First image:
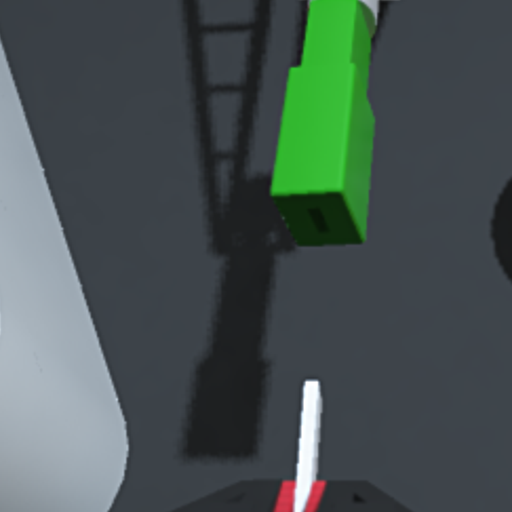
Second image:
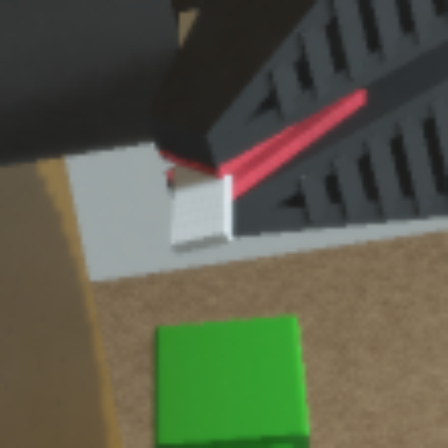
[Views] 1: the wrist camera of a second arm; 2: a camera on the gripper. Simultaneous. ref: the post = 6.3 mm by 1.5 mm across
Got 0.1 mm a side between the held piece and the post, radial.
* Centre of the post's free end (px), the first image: (313, 391)
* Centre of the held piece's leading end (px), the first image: (319, 220)
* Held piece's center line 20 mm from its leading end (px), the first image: (332, 100)
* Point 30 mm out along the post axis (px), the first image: (329, 183)
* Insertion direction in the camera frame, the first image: [0.00, 0.76, -0.65]
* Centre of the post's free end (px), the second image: (200, 243)
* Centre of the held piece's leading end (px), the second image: (228, 359)
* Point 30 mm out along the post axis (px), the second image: (198, 405)
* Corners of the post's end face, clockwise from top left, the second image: (171, 244), (226, 232), (229, 243), (174, 255)
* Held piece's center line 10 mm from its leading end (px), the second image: (231, 415)
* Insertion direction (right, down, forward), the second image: [0.03, -0.63, 0.77]
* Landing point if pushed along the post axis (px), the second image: (227, 243)
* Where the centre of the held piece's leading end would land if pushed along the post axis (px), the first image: (305, 381)
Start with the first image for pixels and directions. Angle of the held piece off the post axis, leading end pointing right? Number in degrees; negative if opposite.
-2
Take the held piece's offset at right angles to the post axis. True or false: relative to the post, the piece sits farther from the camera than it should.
False
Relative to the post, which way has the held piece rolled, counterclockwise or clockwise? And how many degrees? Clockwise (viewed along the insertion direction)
10° clockwise
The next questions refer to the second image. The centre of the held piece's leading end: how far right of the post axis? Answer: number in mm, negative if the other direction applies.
3.0
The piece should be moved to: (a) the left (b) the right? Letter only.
a
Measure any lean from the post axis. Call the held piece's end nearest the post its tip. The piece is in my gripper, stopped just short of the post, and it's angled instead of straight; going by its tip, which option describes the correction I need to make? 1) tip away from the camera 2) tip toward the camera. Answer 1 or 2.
2
